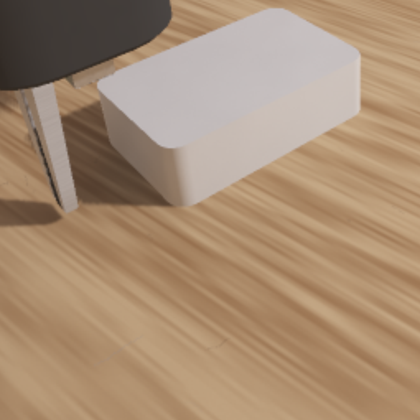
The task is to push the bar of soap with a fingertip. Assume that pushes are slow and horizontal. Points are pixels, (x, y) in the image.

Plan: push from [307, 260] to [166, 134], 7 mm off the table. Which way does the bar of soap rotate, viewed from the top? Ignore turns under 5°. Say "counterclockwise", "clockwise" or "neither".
clockwise
